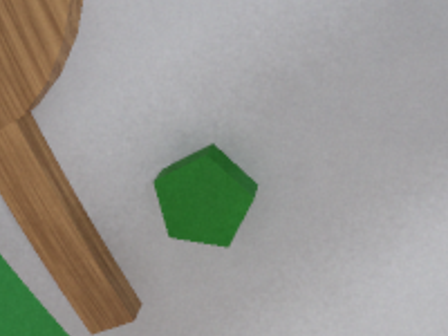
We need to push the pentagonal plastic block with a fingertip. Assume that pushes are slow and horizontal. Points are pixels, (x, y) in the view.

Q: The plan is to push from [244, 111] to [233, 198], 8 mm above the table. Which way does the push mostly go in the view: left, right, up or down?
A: down

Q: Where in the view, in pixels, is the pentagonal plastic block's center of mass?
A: [205, 198]

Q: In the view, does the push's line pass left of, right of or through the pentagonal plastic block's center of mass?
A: Right of it

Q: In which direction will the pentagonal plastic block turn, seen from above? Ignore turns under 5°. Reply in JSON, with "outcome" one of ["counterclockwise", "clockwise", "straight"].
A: {"outcome": "clockwise"}
